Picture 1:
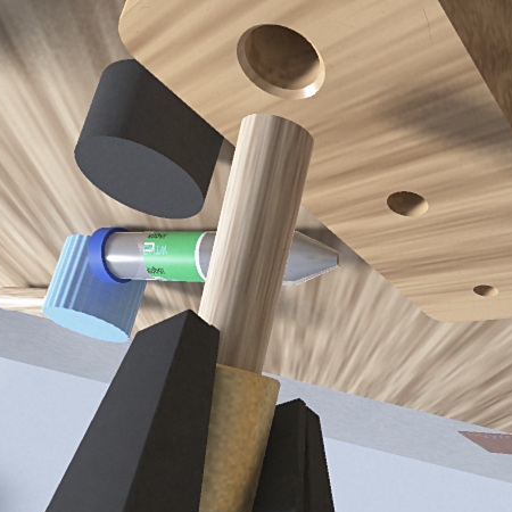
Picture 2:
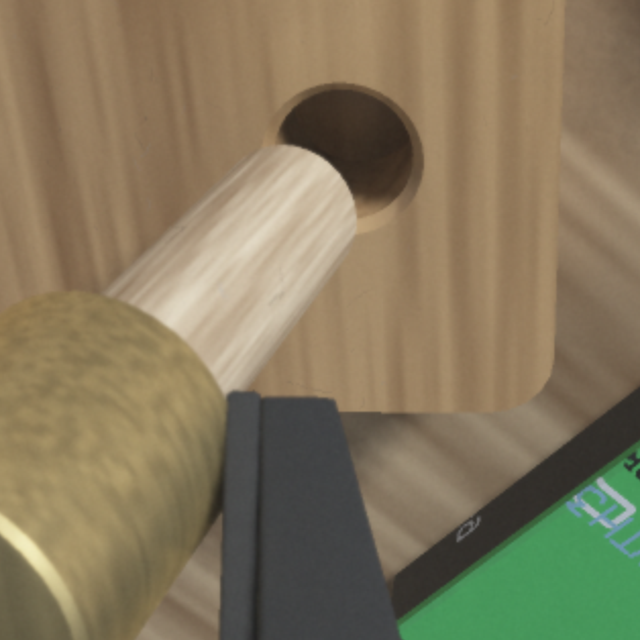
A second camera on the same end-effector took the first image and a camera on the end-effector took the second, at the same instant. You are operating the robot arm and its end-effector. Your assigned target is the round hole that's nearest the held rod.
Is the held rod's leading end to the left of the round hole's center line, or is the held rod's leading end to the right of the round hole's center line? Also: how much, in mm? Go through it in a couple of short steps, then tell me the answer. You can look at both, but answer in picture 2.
Leading end at [287, 215], round hole at [342, 161]
Gap along the axis ≈ 10.6 mm
Pushed straight in, it lands at [304, 159]
Its miss has a component of 36.6 px to the left
Scale that way ≈ 11.12 px/mm
Offset = 36.6 / 11.12 = 3.3 mm
Answer: 3.3 mm left
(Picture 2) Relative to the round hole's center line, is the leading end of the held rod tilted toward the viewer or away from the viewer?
Away
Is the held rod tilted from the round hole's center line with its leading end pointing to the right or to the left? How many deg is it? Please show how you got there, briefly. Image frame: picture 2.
Leading end at [287, 215]
50 mm back along its center line: [22, 514]
If it were straight, that would be at [167, 616]
The difference has a component of 164.0 px to the left
At about 17.06 px/mm, that's 164.0 / 17.06 = 9.6 mm
Its tail end leans asin(9.6 / 50) = 11° that way, so its leading end points to the right
Answer: 11° right
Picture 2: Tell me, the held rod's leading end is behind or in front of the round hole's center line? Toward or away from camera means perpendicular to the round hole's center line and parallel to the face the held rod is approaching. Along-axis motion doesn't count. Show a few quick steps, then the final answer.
Picture 2: leading end at [287, 215], round hole at [342, 161]
Picture 1: leading end at [277, 134], round hole at [280, 64]
Let g be the gap along the axis, d the offset away from picture 2's camera, and s the offset to the right in picture 2
s ≈ -3.3 mm
In picture 2 it looks 5.4 mm out along the axis: 0.45 g + 0.89 d + 0.02 s = 5.4
In picture 1 it looks 9.4 mm out along the axis: 0.75 g - 0.4 d - 0.52 s = 9.4
Solving: g = 10.6 mm, d = 0.8 mm
Answer: Behind
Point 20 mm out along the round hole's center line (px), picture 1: [249, 172]
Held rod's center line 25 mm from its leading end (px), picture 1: [243, 285]
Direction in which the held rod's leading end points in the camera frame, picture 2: [0.33, -0.53, 0.79]
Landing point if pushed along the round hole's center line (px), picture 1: [293, 80]
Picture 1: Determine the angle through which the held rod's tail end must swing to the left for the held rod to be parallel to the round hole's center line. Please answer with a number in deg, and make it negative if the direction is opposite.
+3
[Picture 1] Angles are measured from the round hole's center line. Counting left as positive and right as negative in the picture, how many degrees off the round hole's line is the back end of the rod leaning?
-3°
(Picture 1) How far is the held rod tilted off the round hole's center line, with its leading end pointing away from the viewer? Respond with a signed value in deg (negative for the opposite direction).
-12
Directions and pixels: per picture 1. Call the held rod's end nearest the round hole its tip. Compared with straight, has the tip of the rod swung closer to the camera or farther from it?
closer
